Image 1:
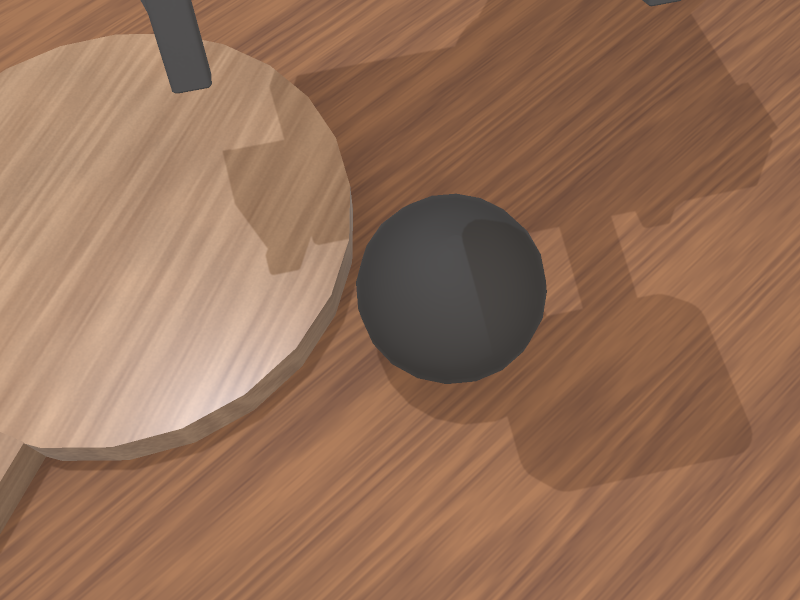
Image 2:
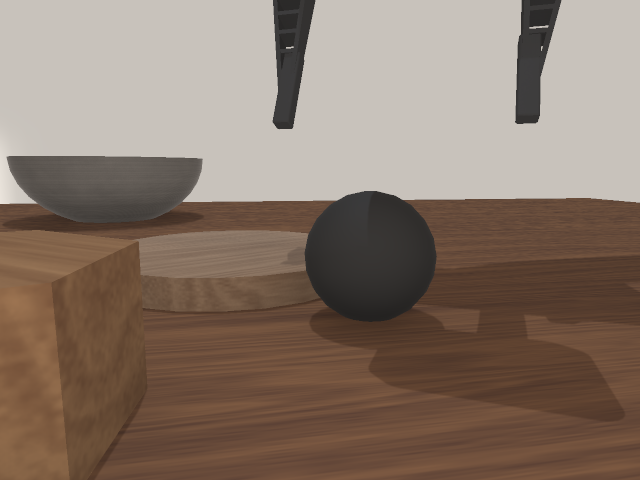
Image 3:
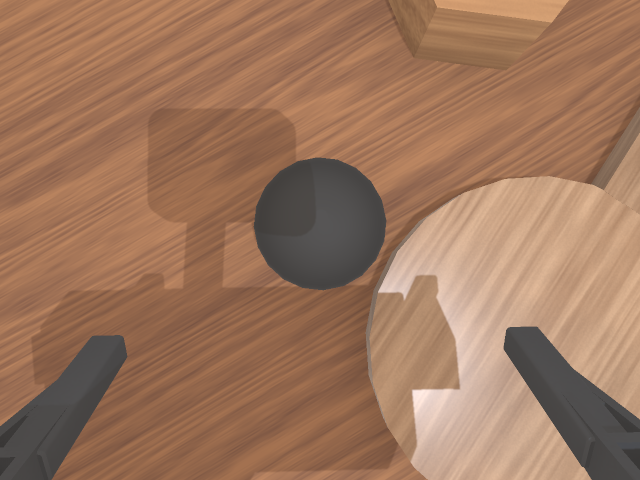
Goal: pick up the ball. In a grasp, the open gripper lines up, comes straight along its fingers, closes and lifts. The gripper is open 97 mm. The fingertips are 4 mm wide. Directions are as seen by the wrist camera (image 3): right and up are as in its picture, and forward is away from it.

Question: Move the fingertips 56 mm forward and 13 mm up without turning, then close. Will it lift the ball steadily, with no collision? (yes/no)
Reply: no

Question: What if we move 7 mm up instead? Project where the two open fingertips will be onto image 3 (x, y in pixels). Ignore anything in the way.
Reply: [126, 317] and [504, 309]
